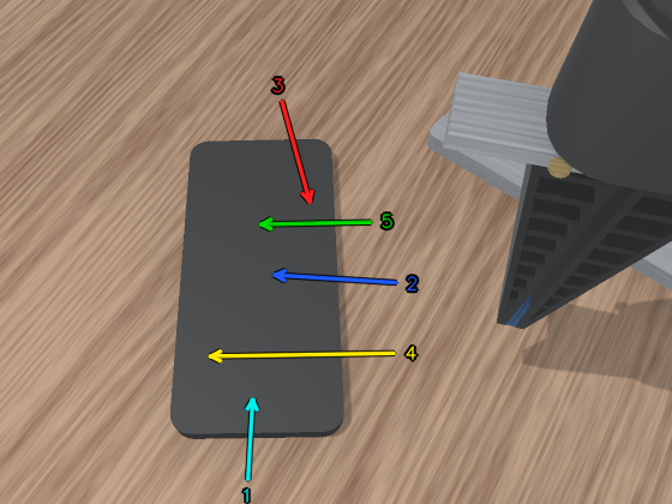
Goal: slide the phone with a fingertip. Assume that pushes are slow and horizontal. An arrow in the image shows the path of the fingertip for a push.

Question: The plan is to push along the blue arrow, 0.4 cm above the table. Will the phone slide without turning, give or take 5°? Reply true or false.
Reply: true

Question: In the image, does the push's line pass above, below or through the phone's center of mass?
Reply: Through it

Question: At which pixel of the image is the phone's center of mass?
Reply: (259, 273)

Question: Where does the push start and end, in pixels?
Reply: From (395, 282) to (275, 275)
